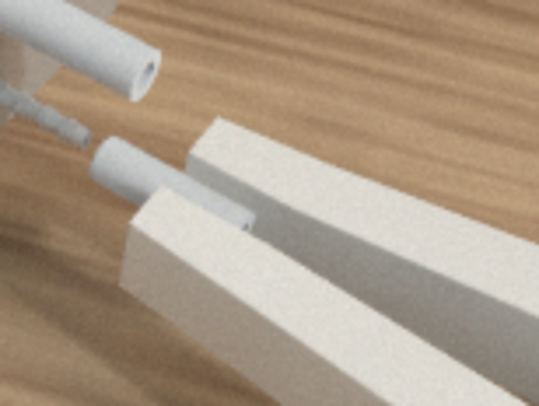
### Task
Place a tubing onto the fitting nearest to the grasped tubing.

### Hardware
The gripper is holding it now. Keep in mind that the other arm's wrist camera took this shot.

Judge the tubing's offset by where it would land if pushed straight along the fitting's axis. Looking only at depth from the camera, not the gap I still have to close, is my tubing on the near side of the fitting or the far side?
It's on the far side.
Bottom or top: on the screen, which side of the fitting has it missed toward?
bottom
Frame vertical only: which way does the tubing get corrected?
Toward the top
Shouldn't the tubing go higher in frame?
Yes
